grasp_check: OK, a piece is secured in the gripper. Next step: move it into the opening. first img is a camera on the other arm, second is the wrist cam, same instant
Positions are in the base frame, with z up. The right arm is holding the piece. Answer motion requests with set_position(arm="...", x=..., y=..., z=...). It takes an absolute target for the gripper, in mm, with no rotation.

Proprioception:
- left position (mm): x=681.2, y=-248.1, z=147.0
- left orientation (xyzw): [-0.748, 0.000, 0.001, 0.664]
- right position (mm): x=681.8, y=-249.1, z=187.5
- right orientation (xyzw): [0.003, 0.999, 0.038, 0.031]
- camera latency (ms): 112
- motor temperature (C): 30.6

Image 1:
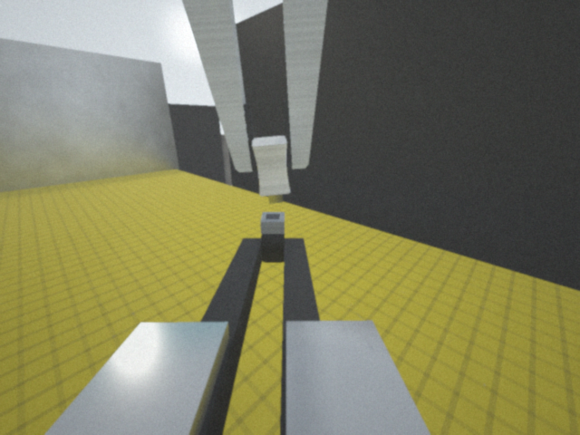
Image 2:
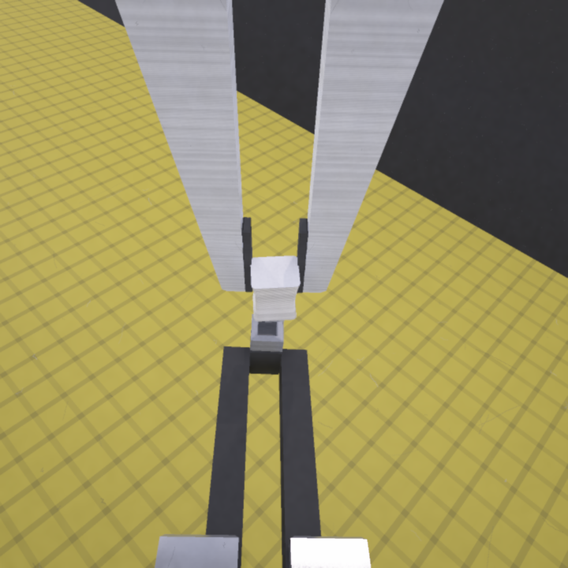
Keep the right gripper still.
set_position(arm="right", x=681.8, y=-249.1, z=187.5)
